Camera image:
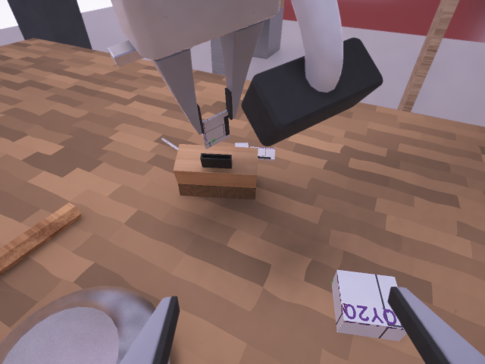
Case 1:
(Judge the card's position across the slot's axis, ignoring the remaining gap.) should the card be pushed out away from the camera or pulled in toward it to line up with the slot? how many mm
pulled in toward the camera, 4.6 mm

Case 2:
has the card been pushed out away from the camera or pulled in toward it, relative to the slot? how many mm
pushed out away from the camera, 4.6 mm

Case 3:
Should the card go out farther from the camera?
No

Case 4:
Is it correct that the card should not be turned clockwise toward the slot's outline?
No

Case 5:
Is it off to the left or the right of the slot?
right

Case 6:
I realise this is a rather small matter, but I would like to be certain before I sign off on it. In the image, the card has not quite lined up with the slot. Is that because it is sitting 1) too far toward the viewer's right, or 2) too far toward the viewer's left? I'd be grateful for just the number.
1

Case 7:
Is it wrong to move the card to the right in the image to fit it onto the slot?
Yes
